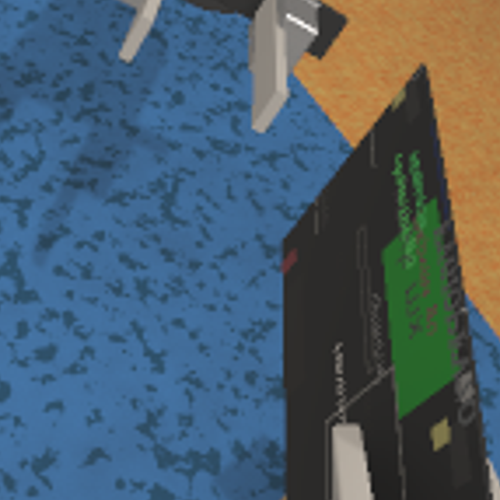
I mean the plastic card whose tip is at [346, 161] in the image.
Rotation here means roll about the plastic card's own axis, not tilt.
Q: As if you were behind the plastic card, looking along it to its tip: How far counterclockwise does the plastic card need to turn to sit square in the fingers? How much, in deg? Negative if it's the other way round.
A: 27

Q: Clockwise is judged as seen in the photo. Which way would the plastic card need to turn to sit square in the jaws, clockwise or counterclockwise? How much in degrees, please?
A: counterclockwise, 27 degrees

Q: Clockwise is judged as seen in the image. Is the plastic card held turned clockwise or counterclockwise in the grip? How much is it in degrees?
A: clockwise, 27 degrees
